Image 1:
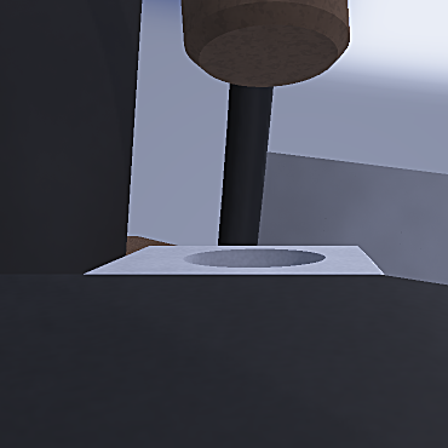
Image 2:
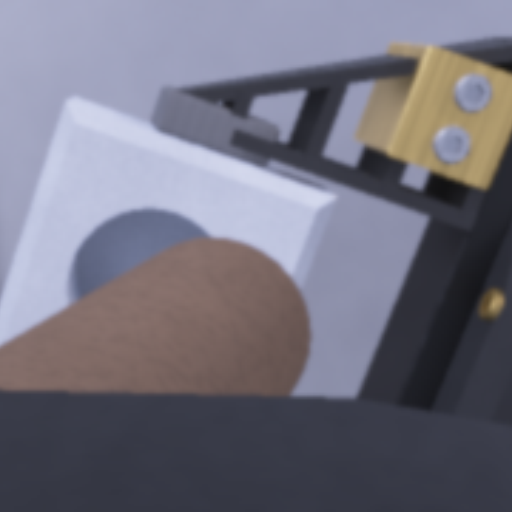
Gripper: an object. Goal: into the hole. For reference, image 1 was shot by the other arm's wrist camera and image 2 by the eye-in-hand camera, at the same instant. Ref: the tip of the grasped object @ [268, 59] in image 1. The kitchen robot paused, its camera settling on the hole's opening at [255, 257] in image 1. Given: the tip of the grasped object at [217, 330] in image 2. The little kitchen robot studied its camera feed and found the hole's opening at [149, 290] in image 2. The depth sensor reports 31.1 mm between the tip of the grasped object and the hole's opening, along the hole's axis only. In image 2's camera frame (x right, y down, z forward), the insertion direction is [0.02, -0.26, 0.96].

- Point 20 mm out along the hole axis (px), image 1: [253, 140]
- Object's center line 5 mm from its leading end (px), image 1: [266, 26]
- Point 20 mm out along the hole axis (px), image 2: [147, 315]
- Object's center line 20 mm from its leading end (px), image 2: [183, 363]
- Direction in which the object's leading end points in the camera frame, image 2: [0.24, -0.25, 0.94]
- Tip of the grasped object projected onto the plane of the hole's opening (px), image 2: [209, 288]
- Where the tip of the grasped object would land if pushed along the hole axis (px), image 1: [271, 264]

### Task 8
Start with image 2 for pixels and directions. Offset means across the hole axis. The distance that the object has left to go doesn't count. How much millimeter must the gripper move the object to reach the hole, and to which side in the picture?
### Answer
9 mm to the left

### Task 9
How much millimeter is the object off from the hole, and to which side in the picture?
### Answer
9 mm to the right

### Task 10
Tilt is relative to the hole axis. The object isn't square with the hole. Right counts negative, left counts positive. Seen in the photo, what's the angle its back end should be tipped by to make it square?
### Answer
-13°

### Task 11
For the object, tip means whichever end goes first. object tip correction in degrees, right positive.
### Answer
-13

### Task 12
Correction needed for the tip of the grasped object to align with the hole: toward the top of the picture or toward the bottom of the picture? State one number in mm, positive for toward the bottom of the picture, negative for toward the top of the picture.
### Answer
0

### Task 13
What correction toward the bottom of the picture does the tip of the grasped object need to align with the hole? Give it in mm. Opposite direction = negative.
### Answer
0

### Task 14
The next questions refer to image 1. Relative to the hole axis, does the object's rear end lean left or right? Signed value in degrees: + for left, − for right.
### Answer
+3
